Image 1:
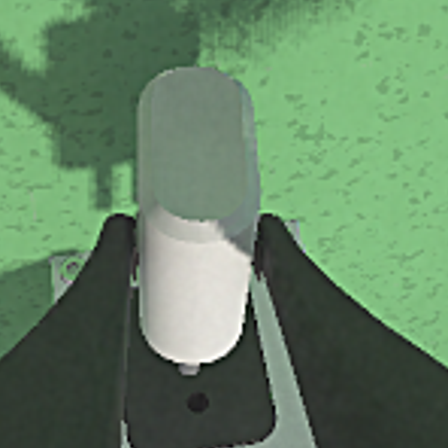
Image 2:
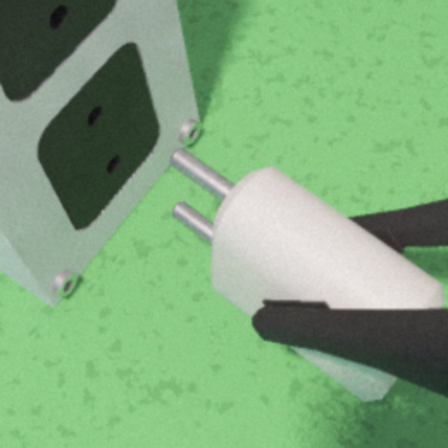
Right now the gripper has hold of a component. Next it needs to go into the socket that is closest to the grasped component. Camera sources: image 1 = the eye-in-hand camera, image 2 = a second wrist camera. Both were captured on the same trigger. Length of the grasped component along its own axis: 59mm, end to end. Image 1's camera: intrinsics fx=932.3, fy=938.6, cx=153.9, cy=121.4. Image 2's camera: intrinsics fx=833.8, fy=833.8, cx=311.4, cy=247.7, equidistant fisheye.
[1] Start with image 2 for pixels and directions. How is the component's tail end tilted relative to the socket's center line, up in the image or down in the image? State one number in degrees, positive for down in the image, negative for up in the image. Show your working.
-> Leading end at [176, 183]
30 mm back along its center line: [291, 266]
If it were straight, that would be at [297, 253]
The difference has a component of 14.4 px down in the image
At about 5.11 px/mm, that's 14.4 / 5.11 = 2.8 mm
Its tail end leans asin(2.8 / 30) = 5° that way, so its leading end points up in the image
Answer: 5
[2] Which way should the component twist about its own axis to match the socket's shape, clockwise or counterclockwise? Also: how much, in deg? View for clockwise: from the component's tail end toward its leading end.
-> 7° counterclockwise
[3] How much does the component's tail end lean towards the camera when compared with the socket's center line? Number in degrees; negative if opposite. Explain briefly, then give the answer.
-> If it were straight, the component would be seen about 66° from end-on
It's seen about 67° from end-on
Its tail end leans 67 - 66 = 1° away from the camera, so its leading end points towards the camera
Answer: -1
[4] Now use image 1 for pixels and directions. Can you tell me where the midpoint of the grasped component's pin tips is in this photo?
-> [187, 323]
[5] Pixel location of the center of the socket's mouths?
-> [190, 360]
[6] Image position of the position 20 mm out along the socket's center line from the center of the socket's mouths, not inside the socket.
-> [187, 322]
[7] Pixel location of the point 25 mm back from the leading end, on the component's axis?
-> [191, 256]
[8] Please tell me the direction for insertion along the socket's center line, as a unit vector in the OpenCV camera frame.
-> [0.07, 0.60, 0.80]
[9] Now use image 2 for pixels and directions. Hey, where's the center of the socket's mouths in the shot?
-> [104, 141]
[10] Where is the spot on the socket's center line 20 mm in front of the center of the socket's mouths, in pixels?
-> [177, 183]
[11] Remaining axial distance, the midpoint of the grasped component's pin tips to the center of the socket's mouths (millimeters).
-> 19.8 mm
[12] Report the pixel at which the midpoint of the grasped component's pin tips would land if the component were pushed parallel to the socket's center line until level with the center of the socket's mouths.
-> [104, 141]
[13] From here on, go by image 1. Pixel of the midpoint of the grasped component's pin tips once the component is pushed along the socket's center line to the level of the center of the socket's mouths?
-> [191, 361]
